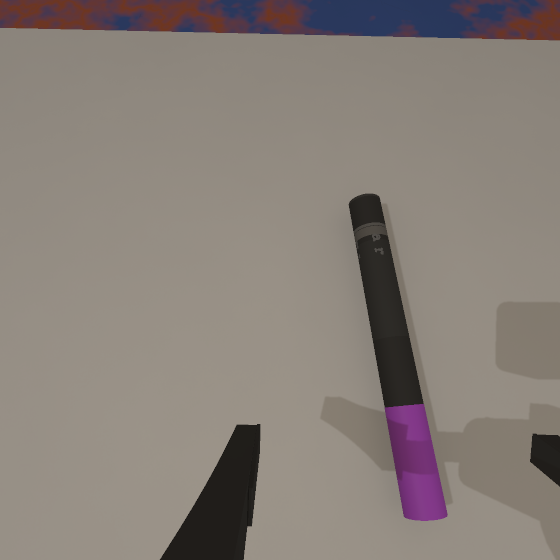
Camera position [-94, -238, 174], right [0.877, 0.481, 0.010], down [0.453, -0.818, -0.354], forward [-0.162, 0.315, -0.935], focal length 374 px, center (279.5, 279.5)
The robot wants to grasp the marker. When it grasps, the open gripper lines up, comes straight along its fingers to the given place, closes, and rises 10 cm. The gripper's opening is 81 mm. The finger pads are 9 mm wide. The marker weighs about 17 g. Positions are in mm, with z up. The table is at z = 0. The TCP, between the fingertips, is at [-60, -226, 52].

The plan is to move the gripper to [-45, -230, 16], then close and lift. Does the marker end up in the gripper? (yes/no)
no

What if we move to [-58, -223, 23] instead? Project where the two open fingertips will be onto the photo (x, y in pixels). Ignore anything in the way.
[272, 429] and [488, 437]

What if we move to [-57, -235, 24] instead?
[258, 461] and [481, 469]

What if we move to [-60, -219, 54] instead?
[271, 417] and [539, 426]

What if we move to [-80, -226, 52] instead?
[202, 403] and [465, 412]

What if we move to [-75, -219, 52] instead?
[229, 392] and [488, 400]
